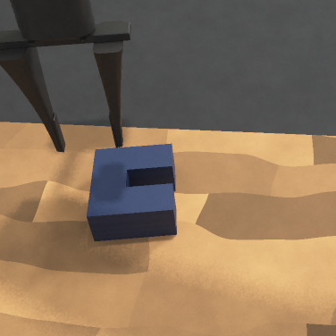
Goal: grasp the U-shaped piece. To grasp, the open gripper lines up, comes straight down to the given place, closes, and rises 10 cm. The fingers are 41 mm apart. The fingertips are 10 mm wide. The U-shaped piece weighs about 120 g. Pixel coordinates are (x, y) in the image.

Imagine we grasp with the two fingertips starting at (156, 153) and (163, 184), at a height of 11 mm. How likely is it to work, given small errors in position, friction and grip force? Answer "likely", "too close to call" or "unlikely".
too close to call
